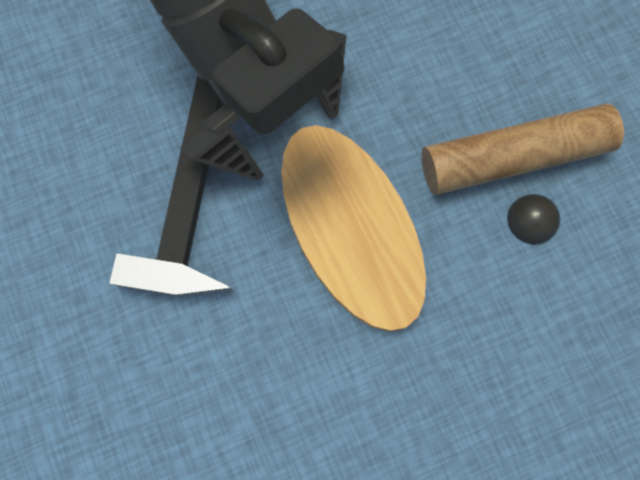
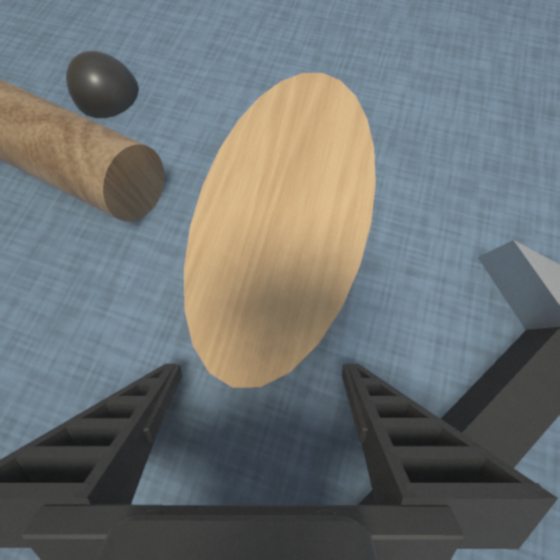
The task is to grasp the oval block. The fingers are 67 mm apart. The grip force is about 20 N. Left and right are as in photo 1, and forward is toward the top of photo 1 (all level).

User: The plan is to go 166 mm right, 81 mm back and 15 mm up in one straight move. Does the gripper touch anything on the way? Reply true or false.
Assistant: true
